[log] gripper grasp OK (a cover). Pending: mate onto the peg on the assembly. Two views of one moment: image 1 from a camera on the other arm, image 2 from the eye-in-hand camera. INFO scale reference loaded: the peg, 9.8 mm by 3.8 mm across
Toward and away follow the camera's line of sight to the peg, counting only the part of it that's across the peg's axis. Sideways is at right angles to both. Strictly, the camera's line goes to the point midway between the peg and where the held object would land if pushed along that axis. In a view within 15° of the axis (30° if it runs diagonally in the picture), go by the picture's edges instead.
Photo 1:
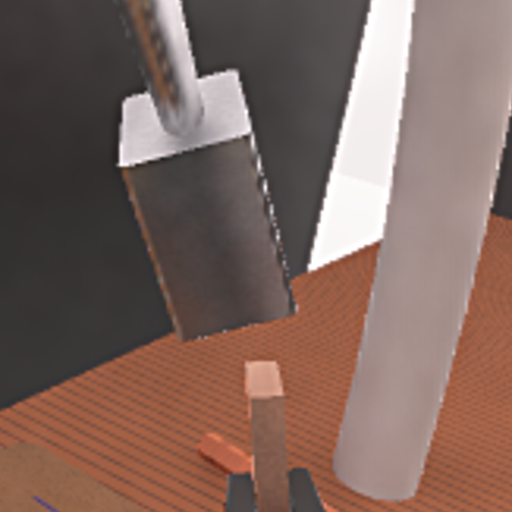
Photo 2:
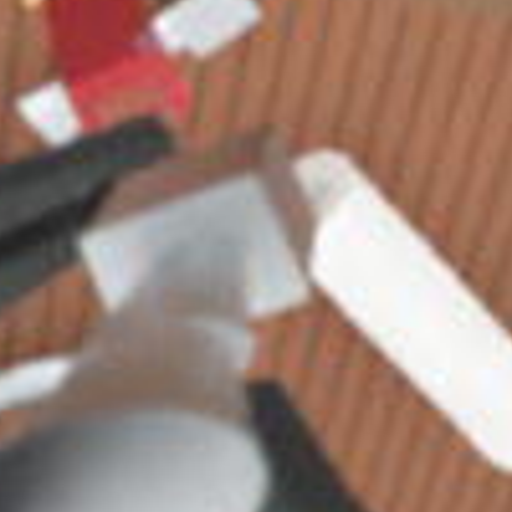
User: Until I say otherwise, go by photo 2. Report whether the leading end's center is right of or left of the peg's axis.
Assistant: right
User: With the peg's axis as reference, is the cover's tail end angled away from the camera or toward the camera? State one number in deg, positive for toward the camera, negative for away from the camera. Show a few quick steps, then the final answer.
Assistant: Leading end at (218, 204)
50 mm back along its center line: (147, 377)
If it were straight, that would be at (322, 427)
The difference has a component of 96.0 px toward the camera
At about 10.88 px/mm, that's 96.0 / 10.88 = 8.8 mm
Its tail end leans asin(8.8 / 50) = 10° that way, so its leading end points away from the camera
=> 10
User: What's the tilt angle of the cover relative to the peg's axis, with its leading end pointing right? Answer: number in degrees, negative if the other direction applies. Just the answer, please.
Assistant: 14
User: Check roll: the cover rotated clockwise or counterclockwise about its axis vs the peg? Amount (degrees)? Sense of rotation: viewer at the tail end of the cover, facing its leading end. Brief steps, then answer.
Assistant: Across its leading end, its midline runs from (193, 150) to (242, 257)
Matched to the peg, that would run from (193, 150) to (242, 257)
So it's rolled about 0°
=> 0 deg
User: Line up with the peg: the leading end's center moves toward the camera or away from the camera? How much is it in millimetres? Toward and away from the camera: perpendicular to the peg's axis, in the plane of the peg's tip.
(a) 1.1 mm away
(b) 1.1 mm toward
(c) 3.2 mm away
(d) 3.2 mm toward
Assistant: c
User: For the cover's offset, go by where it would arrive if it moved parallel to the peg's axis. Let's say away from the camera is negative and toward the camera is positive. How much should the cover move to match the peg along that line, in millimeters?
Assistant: -3.2 mm
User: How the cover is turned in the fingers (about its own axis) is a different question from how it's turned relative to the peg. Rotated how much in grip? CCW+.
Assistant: +20°
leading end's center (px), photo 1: (231, 283)
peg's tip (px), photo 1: (263, 378)
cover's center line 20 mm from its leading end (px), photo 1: (187, 134)
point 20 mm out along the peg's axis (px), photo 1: (254, 213)
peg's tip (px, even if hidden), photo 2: (171, 213)
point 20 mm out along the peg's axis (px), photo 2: (197, 281)
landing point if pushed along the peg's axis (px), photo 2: (204, 173)
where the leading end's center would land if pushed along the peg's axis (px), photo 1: (236, 360)
